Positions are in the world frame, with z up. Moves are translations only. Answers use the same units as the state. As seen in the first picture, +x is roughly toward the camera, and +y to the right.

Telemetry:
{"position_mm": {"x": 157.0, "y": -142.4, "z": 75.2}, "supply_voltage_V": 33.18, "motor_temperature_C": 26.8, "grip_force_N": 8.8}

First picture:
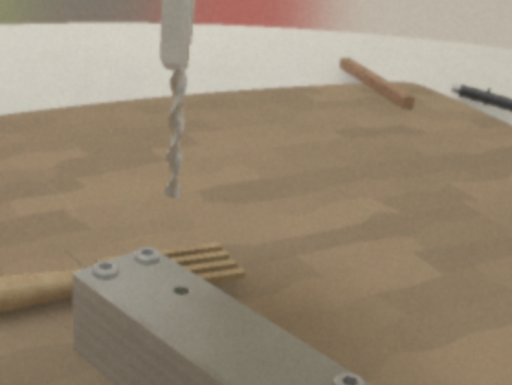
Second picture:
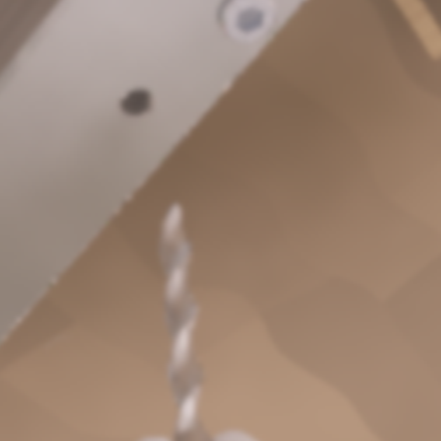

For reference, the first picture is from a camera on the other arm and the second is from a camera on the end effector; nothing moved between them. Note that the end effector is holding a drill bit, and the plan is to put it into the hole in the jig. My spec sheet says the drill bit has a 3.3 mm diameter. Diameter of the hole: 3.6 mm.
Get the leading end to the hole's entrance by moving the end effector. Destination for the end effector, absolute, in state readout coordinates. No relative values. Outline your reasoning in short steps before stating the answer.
Now at {"x": 157.0, "y": -142.4, "z": 75.2}
Move by {"x": -1.1, "y": 3.0, "z": -22.8}
x: 157.0 - 1.1 = 155.9
y: -142.4 + 3.0 = -139.4
z: 75.2 - 22.8 = 52.4
Answer: {"x": 155.9, "y": -139.4, "z": 52.4}

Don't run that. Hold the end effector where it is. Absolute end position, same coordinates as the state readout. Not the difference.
{"x": 157.0, "y": -142.4, "z": 75.2}
